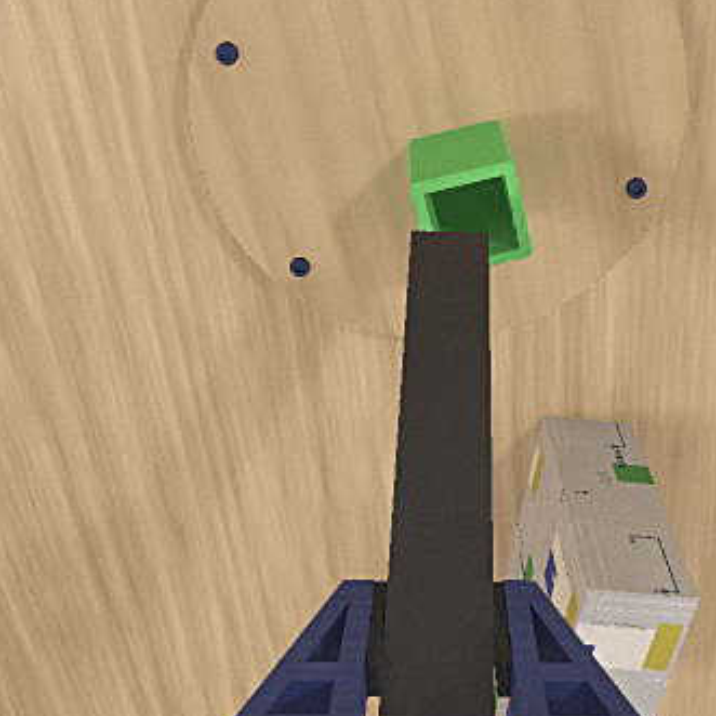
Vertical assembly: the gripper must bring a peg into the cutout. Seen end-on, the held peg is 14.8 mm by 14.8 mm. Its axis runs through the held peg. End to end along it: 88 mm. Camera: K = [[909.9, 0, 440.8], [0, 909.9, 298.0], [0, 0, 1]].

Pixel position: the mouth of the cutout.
[472, 222]

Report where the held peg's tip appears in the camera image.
[449, 258]

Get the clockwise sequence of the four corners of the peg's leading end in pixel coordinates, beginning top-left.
[411, 230], [489, 232], [485, 284], [412, 282]

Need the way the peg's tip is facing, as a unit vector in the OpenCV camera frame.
[0.03, -0.75, 0.66]

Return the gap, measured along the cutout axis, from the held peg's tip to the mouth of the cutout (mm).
11.8 mm

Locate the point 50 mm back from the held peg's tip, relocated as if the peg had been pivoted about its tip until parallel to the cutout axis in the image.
[466, 400]

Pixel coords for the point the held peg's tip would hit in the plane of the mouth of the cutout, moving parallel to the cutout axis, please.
[446, 234]

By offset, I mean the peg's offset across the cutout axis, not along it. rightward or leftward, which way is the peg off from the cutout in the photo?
leftward

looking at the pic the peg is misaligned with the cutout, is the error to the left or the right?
to the left

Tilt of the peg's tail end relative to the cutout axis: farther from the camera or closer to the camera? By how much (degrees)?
farther, 21°

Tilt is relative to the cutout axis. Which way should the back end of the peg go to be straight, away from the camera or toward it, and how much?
Toward the camera, 21 degrees.

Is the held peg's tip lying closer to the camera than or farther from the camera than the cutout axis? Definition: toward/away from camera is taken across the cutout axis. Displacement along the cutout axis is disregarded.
farther

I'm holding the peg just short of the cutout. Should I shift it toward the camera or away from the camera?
I should shift it toward the camera.

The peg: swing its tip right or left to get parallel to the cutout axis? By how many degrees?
left, 7°

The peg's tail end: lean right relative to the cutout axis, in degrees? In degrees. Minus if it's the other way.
-7

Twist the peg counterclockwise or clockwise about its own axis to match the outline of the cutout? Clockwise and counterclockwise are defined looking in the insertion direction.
counterclockwise

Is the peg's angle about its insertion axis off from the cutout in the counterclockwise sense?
No.

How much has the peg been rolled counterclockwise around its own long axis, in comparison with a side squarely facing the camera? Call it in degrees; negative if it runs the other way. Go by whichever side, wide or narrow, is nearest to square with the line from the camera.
0
